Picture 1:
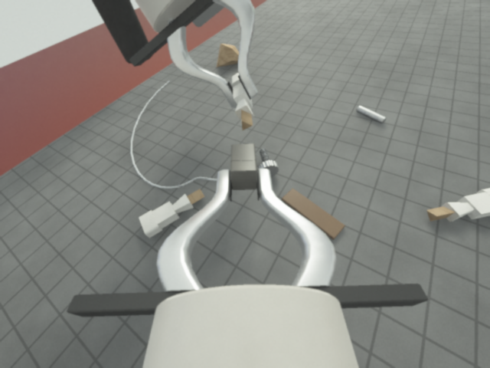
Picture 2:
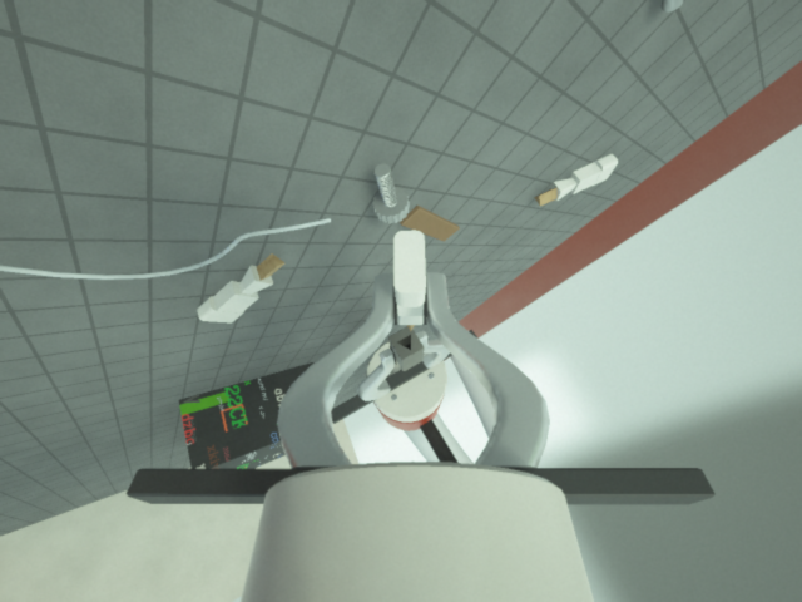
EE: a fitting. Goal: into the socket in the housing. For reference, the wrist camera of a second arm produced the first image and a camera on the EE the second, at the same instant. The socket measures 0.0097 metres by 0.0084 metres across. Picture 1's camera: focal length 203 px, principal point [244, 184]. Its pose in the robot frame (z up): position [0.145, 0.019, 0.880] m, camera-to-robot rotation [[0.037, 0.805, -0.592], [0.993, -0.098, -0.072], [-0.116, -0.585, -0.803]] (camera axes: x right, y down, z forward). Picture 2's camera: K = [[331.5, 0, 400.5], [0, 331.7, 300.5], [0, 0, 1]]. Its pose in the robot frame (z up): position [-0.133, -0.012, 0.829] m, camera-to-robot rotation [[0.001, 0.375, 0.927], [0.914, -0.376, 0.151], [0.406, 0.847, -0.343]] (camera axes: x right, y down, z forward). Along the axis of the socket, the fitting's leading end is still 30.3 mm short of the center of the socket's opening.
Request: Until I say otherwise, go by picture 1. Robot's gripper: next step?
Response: Swing the fitting's rear end 2° right and 5° away from the camera, pivoting on its tip. Roll it 30° counterclockwise, as seen from its rear end. Move the fitting 2.5 mm left and 1.6 mm away from the camera. Then guide it straight in.
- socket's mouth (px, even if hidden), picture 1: [243, 153]
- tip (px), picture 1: [245, 125]
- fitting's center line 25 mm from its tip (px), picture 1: [243, 107]
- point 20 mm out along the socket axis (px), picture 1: [242, 135]
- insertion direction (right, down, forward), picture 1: [0.03, 0.75, -0.66]
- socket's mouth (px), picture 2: [406, 342]
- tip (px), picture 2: [410, 321]
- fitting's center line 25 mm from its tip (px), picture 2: [410, 302]
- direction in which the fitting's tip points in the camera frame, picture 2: [0.03, 0.37, 0.93]
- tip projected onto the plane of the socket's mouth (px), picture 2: [411, 342]
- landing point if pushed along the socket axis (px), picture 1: [247, 151]
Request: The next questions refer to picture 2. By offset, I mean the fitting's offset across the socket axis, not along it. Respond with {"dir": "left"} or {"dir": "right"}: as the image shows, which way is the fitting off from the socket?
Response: {"dir": "right"}
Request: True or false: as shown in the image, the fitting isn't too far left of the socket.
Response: True
